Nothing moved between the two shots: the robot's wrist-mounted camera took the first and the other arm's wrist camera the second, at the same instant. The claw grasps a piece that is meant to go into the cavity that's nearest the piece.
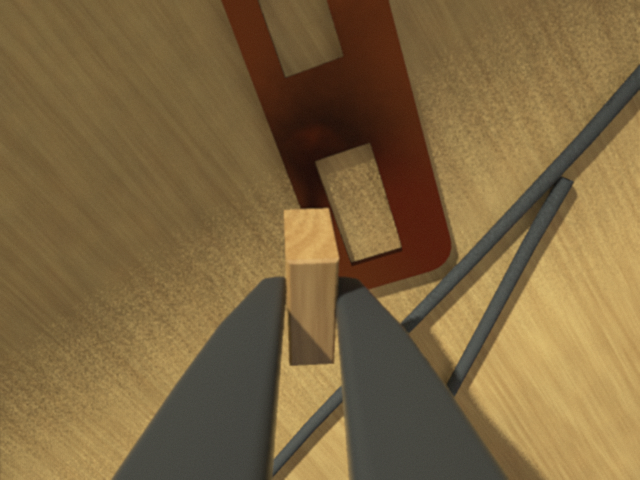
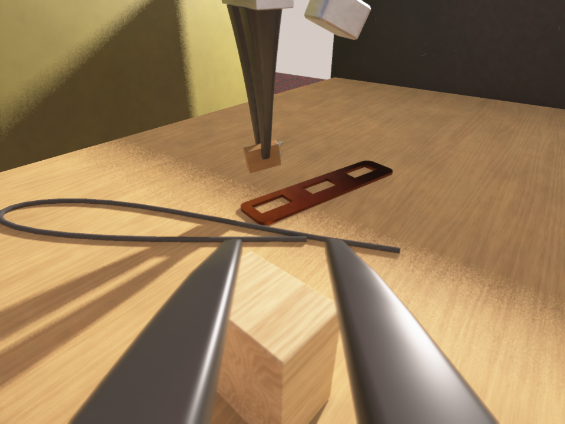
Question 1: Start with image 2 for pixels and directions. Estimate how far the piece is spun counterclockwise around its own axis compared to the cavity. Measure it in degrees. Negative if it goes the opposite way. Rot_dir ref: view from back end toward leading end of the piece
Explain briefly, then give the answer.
Across its leading end, its midline runs from [249, 170] to [278, 162]
Matched to the cavity, that would run from [251, 173] to [276, 160]
So it's rolled about 19° clockwise
Answer: -19

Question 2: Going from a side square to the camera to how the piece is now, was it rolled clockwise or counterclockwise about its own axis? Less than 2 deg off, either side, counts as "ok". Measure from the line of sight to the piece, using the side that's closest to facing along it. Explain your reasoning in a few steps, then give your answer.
Across its leading end, its midline runs from [249, 170] to [278, 162]
Square to the camera, that would run from [248, 169] to [279, 164]
So it's rolled about 12° counterclockwise
Answer: counterclockwise

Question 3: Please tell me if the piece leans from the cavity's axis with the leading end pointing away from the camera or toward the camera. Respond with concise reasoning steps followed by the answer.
If it were straight, the piece would be seen about 66° from end-on
It's seen about 59° from end-on
Its back end leans 66 - 59 = 7° toward the camera, so its leading end points away from the camera
Answer: away

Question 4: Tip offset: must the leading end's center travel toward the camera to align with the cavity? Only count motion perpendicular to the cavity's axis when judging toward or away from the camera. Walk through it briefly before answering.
Image 2: leading end at [264, 166], cavity at [272, 203]
Image 1: leading end at [306, 260], cavity at [360, 208]
Let g be the gap along the axis, d the offset away from image 2's camera, and s the offset to the right in image 2
s ≈ -7.0 mm
In image 2 it looks 32.0 mm out along the axis: 0.87 g + 0.49 d + 0.01 s = 32.0
In image 1 it looks -15.2 mm across the axis (right is positive): -0.86 d + 0.5 s = -15.2
Solving: g = 29.2 mm, d = 13.6 mm
Answer: yes

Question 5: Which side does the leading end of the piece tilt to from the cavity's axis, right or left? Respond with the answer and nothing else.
right

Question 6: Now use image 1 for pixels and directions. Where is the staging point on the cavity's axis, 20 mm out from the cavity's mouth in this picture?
[366, 234]

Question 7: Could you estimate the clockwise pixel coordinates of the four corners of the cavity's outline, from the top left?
[314, 161], [370, 142], [403, 251], [351, 266]

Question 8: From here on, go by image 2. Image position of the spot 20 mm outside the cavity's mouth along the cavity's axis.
[272, 183]

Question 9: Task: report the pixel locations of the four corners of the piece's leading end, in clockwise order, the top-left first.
[248, 168], [277, 160], [280, 164], [250, 173]

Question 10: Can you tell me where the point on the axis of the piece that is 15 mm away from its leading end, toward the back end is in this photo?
[261, 151]

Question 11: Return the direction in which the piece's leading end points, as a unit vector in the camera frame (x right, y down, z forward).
[0.11, 0.77, 0.63]

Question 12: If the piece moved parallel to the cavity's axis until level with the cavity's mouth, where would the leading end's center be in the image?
[264, 196]

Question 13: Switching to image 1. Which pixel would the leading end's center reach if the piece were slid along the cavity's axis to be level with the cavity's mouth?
[309, 216]
